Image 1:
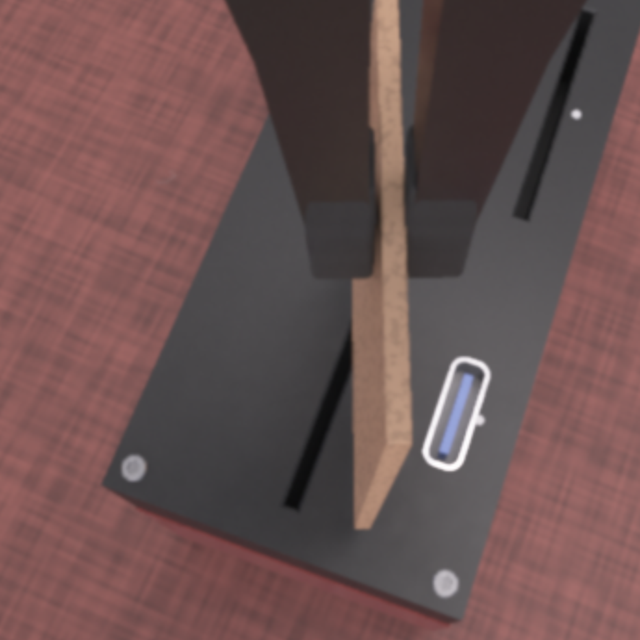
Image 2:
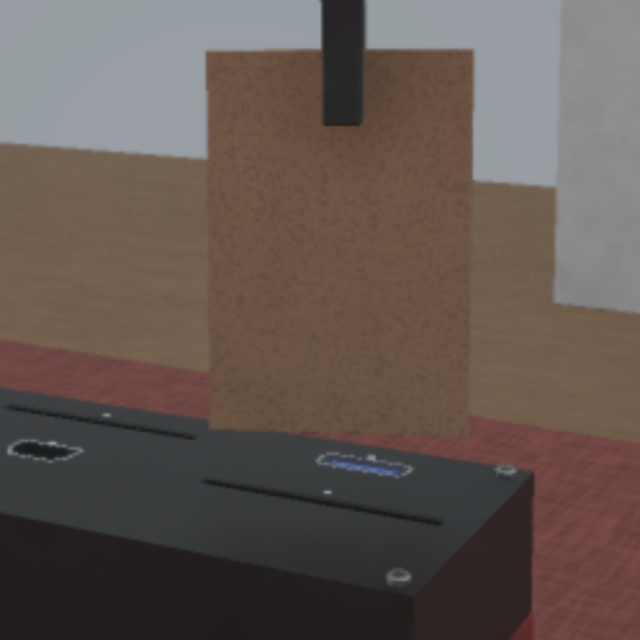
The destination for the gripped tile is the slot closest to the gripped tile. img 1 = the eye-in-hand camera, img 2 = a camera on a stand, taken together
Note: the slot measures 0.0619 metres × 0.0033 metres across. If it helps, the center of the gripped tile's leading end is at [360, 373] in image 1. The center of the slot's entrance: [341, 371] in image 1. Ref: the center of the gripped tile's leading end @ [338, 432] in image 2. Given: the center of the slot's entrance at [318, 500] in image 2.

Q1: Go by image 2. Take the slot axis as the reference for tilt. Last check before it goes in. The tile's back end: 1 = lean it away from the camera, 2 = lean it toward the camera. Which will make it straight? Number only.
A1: 2
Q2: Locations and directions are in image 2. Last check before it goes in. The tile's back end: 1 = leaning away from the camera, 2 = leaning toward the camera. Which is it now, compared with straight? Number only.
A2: 1
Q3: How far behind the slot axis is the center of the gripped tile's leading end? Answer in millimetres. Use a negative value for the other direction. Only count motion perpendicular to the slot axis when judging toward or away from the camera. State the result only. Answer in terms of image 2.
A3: 3.8
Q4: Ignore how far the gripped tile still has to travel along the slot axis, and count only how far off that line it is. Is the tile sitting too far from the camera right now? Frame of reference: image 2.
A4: Yes
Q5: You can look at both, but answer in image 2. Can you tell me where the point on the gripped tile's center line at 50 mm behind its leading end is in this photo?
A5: [338, 225]
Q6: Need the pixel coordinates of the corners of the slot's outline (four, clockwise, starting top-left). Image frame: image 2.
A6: [202, 482], [208, 478], [443, 519], [438, 524]
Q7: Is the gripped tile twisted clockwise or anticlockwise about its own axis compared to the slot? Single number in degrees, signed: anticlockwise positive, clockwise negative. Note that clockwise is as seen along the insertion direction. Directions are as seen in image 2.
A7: 21
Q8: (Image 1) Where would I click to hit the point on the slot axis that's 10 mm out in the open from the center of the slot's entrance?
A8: [340, 360]
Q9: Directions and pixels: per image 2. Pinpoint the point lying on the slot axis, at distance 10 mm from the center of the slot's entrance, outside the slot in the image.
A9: [318, 460]
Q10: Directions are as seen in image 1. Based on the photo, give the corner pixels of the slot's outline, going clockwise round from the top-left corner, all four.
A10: [381, 246], [394, 251], [297, 510], [282, 505]
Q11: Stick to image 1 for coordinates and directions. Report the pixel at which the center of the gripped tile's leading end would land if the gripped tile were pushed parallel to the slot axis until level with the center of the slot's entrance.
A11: [360, 391]
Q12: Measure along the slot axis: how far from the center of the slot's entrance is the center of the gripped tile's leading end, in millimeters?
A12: 15.8 mm
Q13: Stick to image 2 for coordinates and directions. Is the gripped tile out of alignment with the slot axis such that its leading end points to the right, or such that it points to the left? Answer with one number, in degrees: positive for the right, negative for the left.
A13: 0
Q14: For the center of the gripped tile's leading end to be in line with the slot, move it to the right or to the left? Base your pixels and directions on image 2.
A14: left
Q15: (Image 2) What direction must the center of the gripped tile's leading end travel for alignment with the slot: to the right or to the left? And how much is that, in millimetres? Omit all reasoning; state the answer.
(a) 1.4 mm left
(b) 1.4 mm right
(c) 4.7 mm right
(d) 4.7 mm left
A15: d
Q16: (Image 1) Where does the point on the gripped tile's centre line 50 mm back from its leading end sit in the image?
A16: [373, 296]
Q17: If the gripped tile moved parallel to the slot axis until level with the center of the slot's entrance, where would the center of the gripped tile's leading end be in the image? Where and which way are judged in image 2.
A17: [338, 494]
